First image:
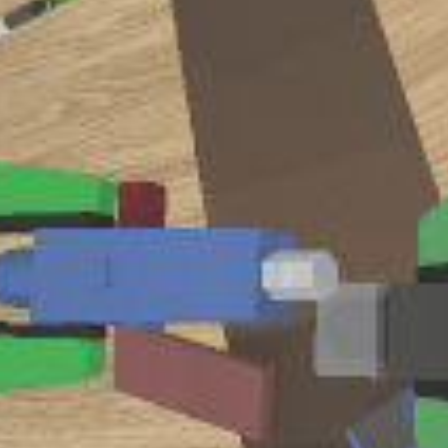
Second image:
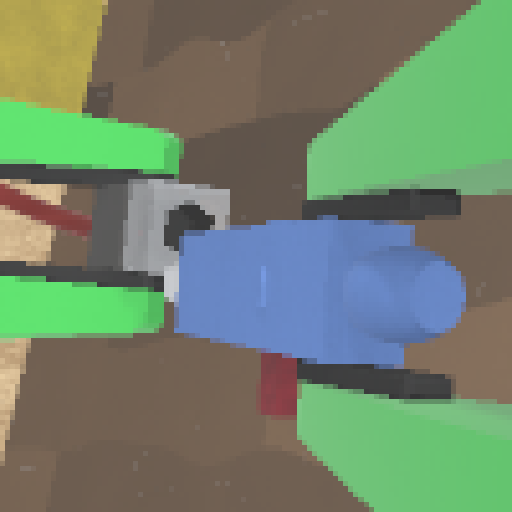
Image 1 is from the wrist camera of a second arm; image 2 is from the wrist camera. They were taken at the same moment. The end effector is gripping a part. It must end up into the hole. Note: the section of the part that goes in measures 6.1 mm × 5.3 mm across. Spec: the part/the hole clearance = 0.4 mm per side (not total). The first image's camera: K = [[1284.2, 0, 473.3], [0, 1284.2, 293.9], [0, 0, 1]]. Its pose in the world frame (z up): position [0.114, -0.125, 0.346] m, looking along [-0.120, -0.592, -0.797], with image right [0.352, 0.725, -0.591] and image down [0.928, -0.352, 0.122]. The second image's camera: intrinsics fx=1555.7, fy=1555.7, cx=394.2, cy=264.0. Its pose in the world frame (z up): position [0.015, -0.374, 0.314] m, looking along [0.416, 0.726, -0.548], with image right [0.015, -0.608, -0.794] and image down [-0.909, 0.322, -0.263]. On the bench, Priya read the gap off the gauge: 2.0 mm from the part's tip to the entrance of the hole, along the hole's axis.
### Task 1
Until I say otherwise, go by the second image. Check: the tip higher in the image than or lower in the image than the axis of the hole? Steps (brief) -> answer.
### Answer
Tip at (184, 283), hole at (189, 230)
Gap along the axis ≈ 2.0 mm
Pushed straight in, it lands at (178, 283)
Its miss has a component of 53.7 px toward the bottom of the picture
Scale that way ≈ 8.53 px/mm
Offset = 53.7 / 8.53 = 6.3 mm
Final answer: Lower
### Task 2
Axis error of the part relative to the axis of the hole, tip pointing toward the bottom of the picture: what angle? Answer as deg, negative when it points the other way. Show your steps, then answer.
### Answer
Tip at (184, 283)
50 mm back along its center line: (388, 294)
If it were straight, that would be at (388, 294)
The difference has a component of 0.0 px toward the top of the picture
At about 11.4 px/mm, that's 0.0 / 11.4 = 0.0 mm
Its back end leans asin(0.0 / 50) = 0° that way
Final answer: 0
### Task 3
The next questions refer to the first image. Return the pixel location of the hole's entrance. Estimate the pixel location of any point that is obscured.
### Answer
(341, 329)
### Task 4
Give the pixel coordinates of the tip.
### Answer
(325, 275)
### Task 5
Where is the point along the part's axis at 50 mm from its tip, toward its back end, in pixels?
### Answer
(37, 277)
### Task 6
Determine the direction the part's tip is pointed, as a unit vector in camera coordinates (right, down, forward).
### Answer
[0.86, 0.00, -0.51]
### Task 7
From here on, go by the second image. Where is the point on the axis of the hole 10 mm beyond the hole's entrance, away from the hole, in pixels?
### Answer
(221, 228)
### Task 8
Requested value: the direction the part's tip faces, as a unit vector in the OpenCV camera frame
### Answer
[-0.48, -0.01, 0.88]
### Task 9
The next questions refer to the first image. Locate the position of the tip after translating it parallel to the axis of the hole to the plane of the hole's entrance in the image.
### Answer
(339, 275)
